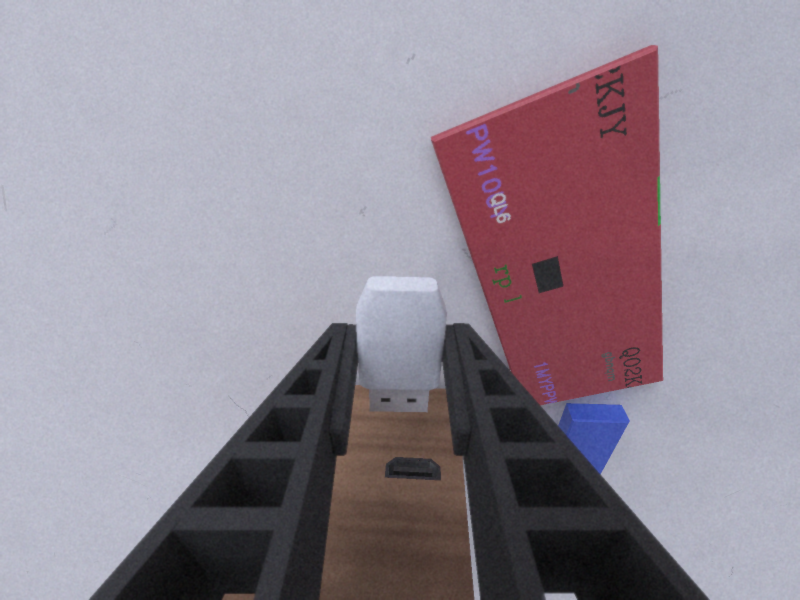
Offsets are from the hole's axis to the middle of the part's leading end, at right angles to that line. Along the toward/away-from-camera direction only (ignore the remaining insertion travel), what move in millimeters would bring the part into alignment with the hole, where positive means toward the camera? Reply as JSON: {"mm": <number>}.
{"mm": 1}
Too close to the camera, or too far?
Too far.
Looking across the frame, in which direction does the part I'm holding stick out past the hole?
To the left.
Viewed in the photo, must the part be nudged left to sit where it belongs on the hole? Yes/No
No
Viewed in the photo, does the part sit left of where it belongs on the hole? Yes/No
Yes
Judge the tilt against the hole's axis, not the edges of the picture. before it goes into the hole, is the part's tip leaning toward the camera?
yes
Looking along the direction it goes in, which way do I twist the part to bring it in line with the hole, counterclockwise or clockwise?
Twist it 3° clockwise.
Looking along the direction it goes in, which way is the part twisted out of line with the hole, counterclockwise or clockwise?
It's twisted 3° counterclockwise out of line.
